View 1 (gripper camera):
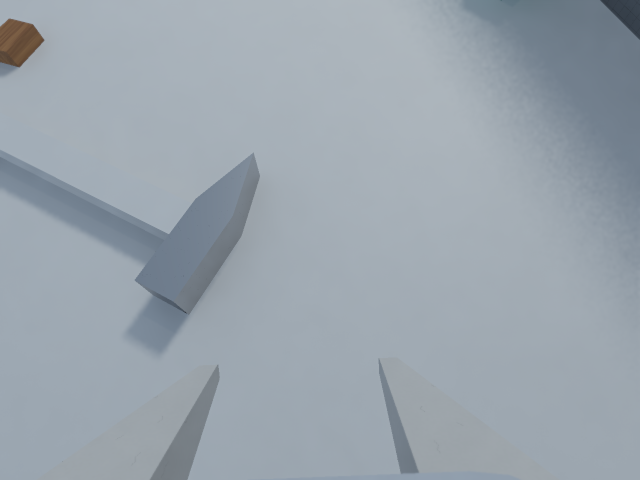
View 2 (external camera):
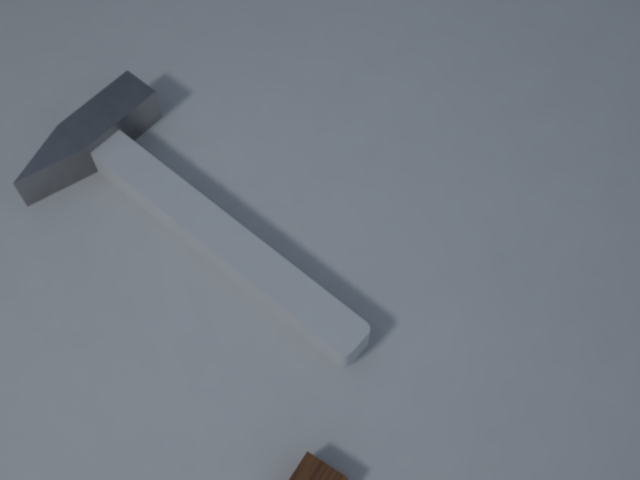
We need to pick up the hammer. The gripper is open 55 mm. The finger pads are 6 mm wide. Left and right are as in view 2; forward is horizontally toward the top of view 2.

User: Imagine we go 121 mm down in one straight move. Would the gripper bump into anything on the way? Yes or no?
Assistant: Yes
